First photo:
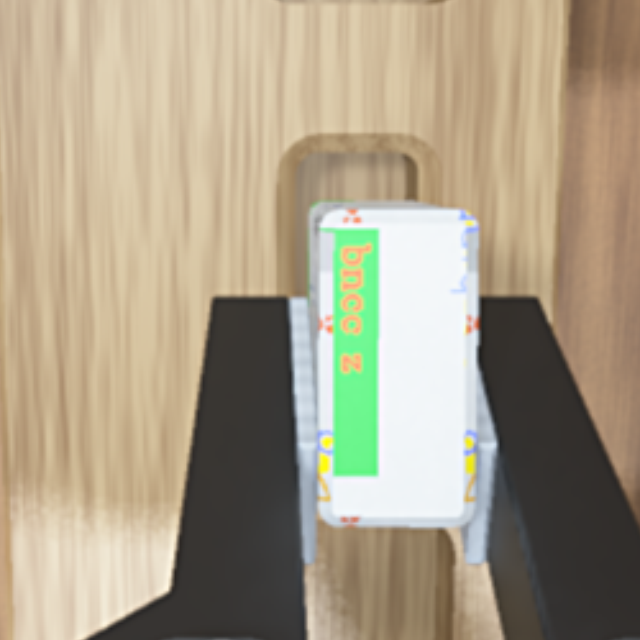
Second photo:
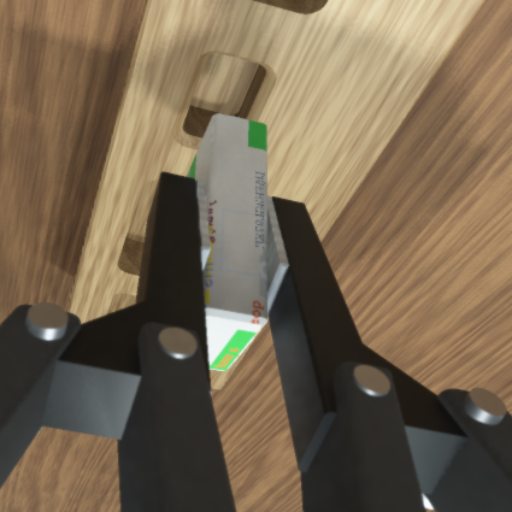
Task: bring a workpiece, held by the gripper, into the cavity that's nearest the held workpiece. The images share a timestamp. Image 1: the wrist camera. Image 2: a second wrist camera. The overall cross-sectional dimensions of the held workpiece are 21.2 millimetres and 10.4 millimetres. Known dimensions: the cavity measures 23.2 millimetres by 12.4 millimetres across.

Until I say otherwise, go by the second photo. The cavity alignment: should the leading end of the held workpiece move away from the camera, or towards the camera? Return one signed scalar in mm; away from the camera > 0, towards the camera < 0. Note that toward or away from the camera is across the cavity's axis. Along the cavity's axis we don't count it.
1.8

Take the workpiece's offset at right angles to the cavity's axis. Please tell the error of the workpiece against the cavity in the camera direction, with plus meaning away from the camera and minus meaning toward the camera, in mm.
-1.8 mm

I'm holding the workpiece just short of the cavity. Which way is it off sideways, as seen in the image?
Right.

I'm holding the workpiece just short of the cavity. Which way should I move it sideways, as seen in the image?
Left.

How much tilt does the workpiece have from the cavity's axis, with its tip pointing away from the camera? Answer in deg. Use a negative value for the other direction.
-6.4

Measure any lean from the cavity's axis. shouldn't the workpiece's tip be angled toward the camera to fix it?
no

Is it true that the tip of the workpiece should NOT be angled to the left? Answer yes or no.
yes

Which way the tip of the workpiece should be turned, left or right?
It should be turned to the right.
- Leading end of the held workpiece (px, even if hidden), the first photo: (365, 316)
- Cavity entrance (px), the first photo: (358, 269)
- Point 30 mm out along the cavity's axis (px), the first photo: (399, 328)
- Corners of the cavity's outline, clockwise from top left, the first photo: (297, 154), (422, 153), (417, 381), (295, 382)
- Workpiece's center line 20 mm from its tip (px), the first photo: (379, 339)
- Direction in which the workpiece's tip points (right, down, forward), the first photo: [0.02, -0.09, 1.00]
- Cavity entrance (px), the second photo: (221, 107)
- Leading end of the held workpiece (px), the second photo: (224, 150)
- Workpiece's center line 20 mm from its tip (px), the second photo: (221, 238)
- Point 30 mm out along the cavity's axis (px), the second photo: (211, 217)
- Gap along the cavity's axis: 14.3 mm
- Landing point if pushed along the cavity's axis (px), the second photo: (229, 101)
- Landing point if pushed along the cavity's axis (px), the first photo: (348, 289)

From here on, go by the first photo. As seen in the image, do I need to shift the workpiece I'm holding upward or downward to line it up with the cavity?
upward

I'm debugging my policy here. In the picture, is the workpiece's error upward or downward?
Downward

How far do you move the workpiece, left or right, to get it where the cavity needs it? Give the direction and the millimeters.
0.9 mm right

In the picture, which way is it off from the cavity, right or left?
left
